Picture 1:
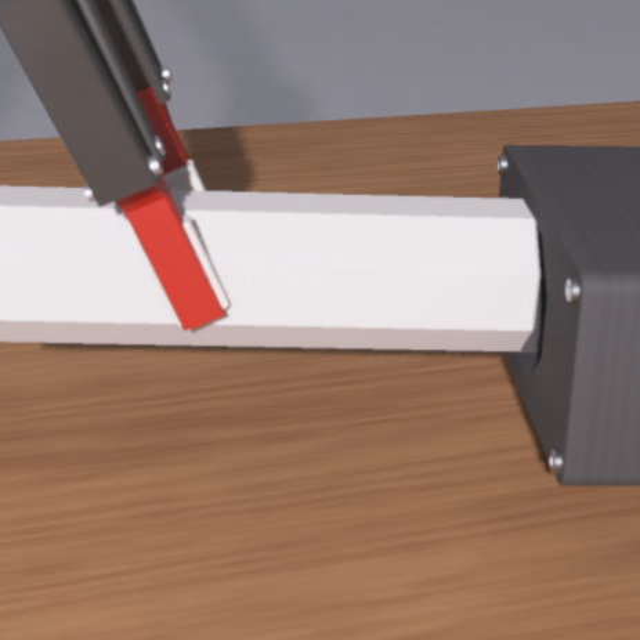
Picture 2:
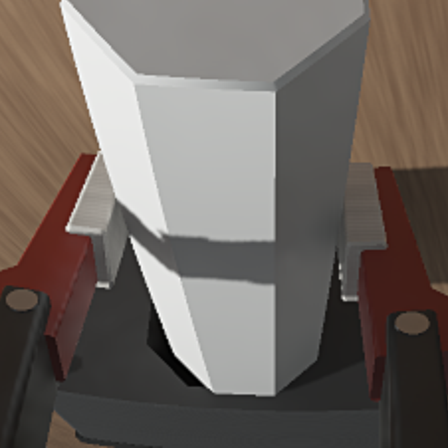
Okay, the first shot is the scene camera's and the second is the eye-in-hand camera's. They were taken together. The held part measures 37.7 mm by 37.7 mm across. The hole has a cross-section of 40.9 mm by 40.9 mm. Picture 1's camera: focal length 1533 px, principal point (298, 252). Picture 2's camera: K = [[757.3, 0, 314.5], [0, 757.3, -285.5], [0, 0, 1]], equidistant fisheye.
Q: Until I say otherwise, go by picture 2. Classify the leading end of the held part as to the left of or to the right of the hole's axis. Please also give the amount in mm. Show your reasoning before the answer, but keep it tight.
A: Tip at (246, 334), hole at (223, 323)
Gap along the axis ≈ 0.4 mm
Pushed straight in, it lands at (246, 334)
Its miss has a component of 20.9 px to the right
Scale that way ≈ 3.67 px/mm
Offset = 20.9 / 3.67 = 5.7 mm
Final answer: 5.7 mm right
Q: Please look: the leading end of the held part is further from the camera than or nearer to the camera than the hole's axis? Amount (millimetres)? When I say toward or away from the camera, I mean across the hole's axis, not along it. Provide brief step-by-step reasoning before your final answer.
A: Picture 2: tip at (246, 334), hole at (223, 323)
Picture 1: tip at (524, 275), hole at (529, 295)
Let g be the gap along the axis, d the offset away from picture 2's camera, and s the offset to the right in picture 2
s ≈ 5.7 mm
In picture 2 it looks -4.1 mm out along the axis: 0.33 g + 0.94 d - 0.03 s = -4.1
In picture 1 it looks 1.3 mm out along the axis: 0.98 g + 0.05 d + 0.2 s = 1.3
Solving: g = 0.4 mm, d = -4.3 mm
Final answer: 4.3 mm nearer
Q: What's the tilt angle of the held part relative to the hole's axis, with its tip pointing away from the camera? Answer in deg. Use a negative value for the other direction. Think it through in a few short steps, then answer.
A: If it were straight, the held part would be seen about 19° from end-on
It's seen about 18° from end-on
Its rear end leans 19 - 18 = 1° nearer to the camera, so its tip points further from the camera
Final answer: 1
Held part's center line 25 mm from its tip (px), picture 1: (431, 273)
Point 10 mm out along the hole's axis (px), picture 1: (491, 295)
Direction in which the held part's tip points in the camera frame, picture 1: [1.00, 0.02, 0.06]
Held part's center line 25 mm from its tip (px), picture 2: (243, 306)
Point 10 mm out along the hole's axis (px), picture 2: (221, 311)
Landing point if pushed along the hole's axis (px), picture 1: (525, 275)
